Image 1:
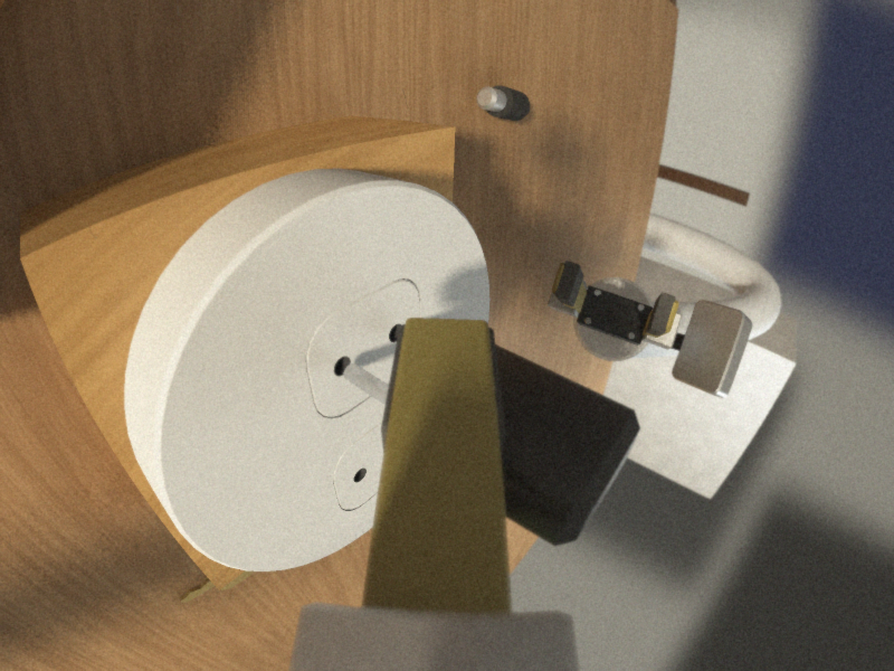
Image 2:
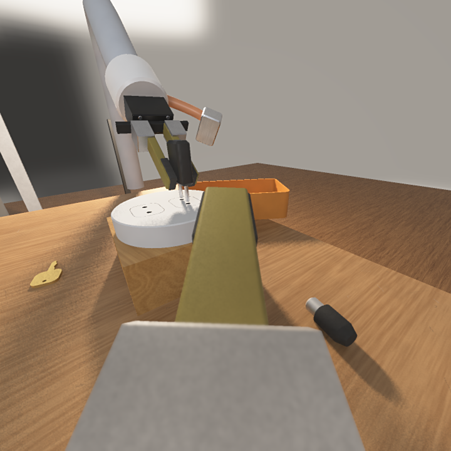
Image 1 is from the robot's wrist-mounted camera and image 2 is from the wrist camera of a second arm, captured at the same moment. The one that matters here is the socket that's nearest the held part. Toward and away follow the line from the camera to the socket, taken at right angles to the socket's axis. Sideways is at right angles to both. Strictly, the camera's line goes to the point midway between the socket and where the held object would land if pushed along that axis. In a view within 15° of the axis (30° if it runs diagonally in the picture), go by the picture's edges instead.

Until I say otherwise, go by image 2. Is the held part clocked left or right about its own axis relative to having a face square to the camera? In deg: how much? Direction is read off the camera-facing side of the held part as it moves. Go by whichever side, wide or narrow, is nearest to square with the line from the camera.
Right, 21°

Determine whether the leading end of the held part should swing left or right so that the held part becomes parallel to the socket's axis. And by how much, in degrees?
0°
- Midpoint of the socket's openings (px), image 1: [370, 348]
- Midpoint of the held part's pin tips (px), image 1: [377, 352]
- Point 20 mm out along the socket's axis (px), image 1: [429, 382]
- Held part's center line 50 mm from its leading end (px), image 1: [551, 450]
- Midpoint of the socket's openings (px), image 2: [184, 201]
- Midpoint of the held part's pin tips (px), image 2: [184, 199]
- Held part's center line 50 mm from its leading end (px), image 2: [179, 154]
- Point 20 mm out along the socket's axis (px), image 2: [182, 184]
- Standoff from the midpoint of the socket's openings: 2.5 mm
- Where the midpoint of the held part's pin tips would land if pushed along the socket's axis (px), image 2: [184, 201]
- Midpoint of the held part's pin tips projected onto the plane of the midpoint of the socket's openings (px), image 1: [370, 348]
